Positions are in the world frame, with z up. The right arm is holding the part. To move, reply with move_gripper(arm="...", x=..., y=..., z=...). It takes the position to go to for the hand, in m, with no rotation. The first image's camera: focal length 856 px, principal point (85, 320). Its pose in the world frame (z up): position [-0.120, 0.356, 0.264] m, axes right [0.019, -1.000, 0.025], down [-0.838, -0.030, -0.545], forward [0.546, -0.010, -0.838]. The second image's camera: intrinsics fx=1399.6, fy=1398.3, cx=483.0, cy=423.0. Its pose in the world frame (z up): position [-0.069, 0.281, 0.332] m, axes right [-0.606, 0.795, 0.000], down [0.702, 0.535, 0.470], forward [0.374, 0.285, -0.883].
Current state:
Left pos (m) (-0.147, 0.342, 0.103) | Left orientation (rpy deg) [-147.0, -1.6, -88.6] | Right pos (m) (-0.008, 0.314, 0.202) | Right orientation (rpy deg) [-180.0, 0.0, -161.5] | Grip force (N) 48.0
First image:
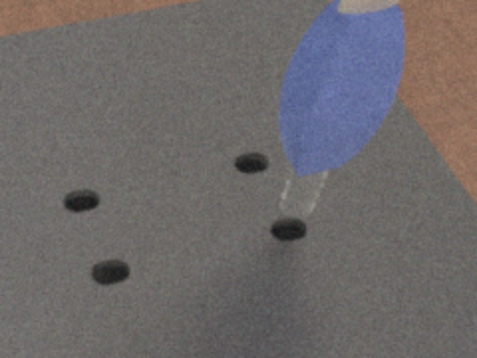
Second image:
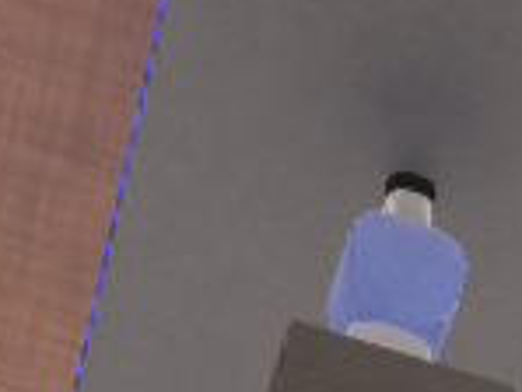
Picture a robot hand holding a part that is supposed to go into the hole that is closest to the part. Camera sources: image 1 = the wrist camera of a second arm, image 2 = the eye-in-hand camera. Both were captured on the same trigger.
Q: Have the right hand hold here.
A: move_gripper(arm="right", x=-0.008, y=0.314, z=0.202)
